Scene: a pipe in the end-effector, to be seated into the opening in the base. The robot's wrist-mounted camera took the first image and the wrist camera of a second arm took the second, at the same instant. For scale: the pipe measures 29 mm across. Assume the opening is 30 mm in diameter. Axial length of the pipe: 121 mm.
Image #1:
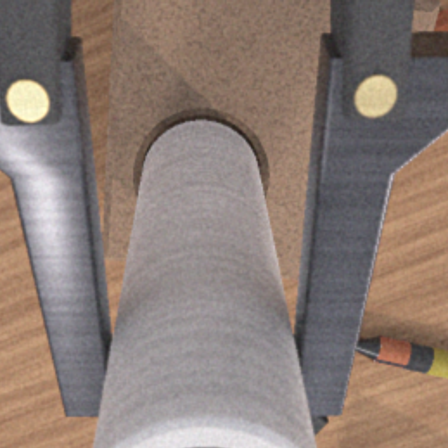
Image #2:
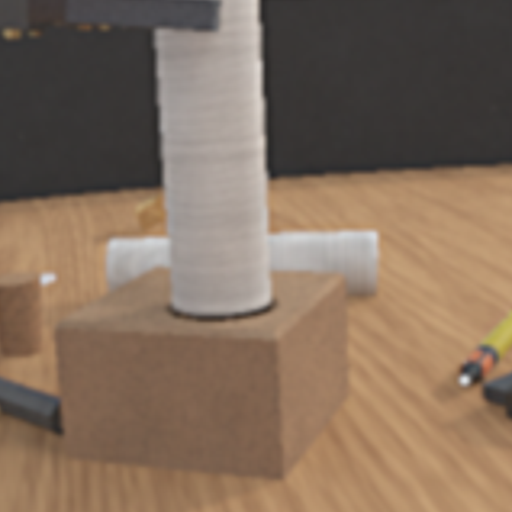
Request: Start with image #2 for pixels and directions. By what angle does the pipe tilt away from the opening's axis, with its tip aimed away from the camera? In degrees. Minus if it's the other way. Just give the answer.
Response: 0
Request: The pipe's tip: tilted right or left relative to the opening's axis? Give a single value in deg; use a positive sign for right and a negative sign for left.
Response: 0
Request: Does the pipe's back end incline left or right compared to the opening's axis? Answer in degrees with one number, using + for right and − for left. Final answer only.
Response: 0
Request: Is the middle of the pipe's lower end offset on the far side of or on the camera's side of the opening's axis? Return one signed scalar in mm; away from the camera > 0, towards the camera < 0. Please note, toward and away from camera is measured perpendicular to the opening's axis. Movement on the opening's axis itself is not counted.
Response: 0
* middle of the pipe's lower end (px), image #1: x=200, y=180
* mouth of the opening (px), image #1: x=201, y=178
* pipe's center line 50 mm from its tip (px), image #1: x=201, y=265
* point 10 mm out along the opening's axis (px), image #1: x=201, y=192
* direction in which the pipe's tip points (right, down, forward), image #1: [0.01, -0.56, 0.83]
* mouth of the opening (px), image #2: x=222, y=305
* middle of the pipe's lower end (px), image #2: x=221, y=301
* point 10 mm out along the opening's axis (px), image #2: x=220, y=273
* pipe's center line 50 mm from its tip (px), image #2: x=212, y=133
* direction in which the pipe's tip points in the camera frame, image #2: [0.04, 0.94, 0.33]
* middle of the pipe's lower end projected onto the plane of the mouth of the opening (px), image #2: x=221, y=306
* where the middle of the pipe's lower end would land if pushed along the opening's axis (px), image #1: x=200, y=178
